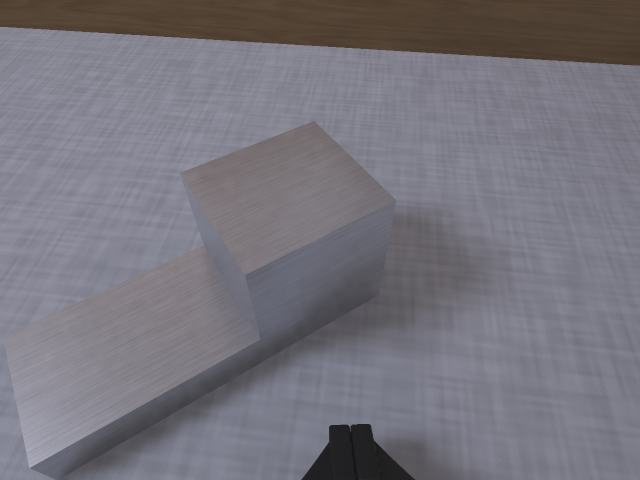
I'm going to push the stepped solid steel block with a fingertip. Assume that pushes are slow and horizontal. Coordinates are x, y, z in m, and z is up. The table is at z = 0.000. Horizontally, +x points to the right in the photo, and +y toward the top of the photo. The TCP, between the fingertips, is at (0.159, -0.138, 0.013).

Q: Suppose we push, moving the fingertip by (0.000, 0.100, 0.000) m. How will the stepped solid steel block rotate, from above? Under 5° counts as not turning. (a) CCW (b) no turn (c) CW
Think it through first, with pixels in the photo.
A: The push goes from (349, 450) to (341, 215).
In the photo, it goes mostly up.
The center of mass is at (245, 272). Projected to the push's height, it's at (248, 286).
The push's line passes right of the center of mass.
Pushing up, right of the center of mass, turns it counterclockwise.
Answer: a
